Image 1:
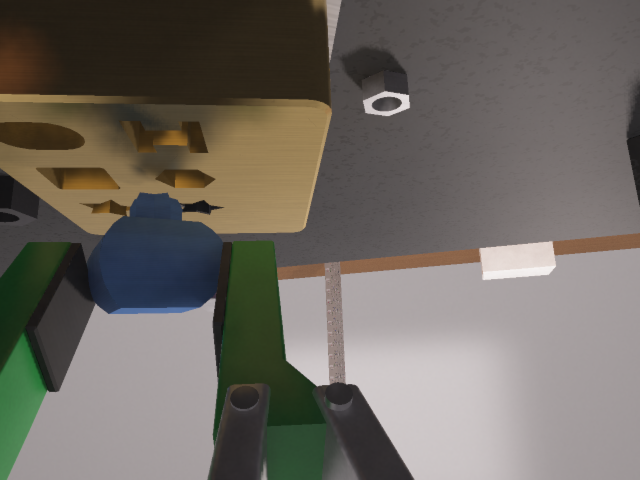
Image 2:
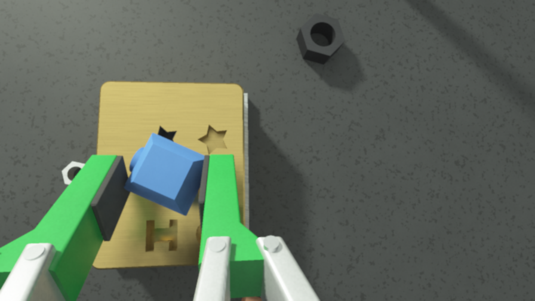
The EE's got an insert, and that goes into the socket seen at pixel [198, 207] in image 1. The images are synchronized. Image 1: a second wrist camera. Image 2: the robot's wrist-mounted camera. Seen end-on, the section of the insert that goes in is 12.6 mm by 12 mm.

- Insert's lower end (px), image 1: (155, 197)
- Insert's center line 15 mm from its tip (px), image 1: (154, 256)
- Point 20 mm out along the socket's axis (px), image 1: (197, 276)
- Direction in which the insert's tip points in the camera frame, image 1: [-0.06, -0.98, 0.21]
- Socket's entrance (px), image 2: (164, 139)
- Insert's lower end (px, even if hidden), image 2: (178, 177)
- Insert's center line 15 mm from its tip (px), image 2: (171, 174)
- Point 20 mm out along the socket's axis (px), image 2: (153, 131)
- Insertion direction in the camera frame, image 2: [-0.11, 0.14, 0.98]
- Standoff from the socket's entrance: 0.0033 m
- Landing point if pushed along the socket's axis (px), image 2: (179, 177)
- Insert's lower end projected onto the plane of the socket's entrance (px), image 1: (156, 184)
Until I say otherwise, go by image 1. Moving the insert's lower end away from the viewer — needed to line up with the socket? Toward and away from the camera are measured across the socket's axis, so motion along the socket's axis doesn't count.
Yes
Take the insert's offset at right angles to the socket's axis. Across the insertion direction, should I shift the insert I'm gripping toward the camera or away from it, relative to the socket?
I should shift it away from the camera.
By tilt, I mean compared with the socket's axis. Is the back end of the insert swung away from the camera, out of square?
Yes
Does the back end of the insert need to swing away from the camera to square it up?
No
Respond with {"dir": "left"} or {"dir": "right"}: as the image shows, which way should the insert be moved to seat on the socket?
{"dir": "right"}
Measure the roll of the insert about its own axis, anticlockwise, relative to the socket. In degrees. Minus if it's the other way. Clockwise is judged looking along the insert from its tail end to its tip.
-25
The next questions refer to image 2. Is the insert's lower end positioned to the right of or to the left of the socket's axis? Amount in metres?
0.0082 m right
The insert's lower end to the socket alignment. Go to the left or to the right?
Left
